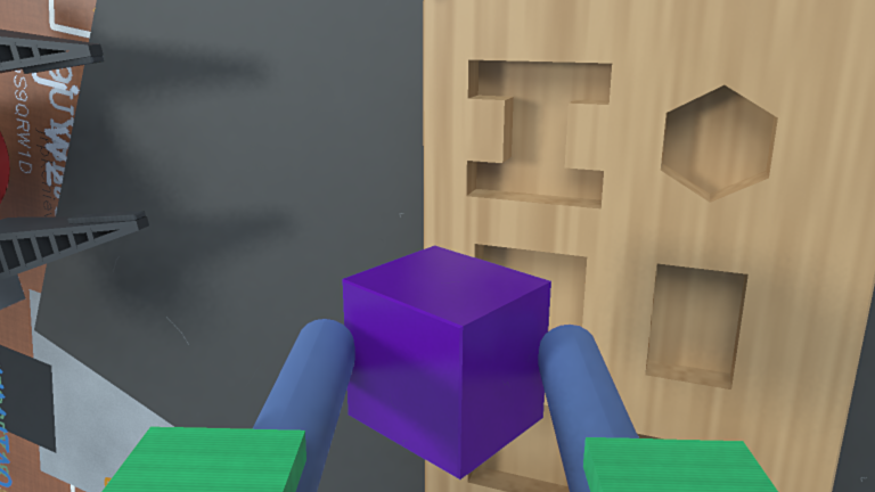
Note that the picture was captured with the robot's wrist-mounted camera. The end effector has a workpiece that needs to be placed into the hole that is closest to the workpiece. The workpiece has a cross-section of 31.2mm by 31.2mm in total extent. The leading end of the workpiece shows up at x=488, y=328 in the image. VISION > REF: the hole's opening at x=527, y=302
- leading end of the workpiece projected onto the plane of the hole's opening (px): x=539, y=255
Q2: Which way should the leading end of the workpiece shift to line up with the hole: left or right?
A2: left
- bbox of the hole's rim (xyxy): [472, 243, 587, 362]
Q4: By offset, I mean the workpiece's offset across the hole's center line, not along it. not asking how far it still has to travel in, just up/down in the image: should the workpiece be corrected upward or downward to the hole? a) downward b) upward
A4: a
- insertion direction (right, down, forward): [0.35, -0.28, 0.89]
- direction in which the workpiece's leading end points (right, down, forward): [0.67, -0.23, 0.70]
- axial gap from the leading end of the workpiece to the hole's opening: 51.2 mm
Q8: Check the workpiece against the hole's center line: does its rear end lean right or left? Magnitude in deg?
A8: left, 22°
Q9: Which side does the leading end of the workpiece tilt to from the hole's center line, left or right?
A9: right
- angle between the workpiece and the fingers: 41°
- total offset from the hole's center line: 15.4 mm
